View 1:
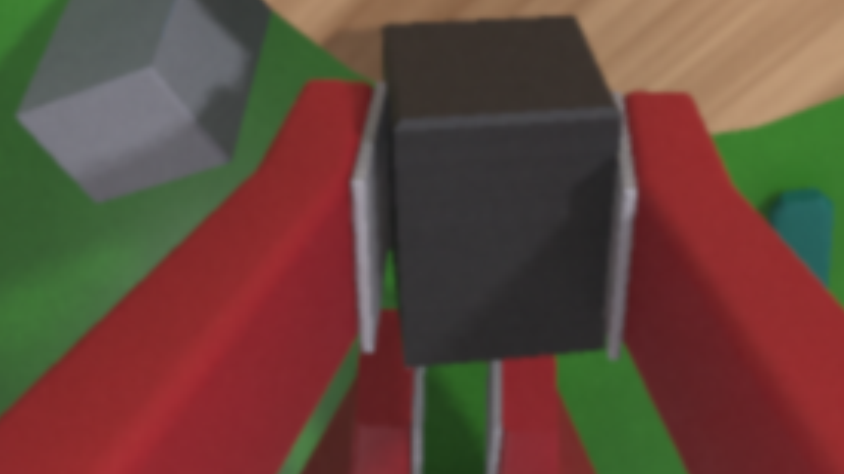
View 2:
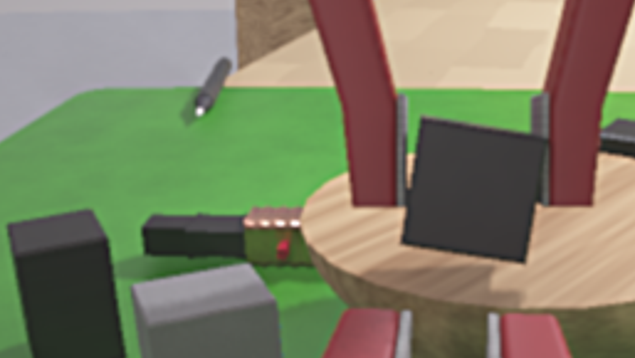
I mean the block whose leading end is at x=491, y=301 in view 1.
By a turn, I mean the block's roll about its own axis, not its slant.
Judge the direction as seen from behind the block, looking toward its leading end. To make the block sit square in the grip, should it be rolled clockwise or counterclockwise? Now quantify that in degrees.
Clockwise, 10°

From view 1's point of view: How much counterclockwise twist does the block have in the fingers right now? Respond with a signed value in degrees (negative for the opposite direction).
10

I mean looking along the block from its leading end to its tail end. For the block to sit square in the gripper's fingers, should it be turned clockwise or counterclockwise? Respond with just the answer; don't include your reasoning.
Counterclockwise

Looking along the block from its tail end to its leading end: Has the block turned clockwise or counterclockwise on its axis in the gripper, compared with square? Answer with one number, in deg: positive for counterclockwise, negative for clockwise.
10
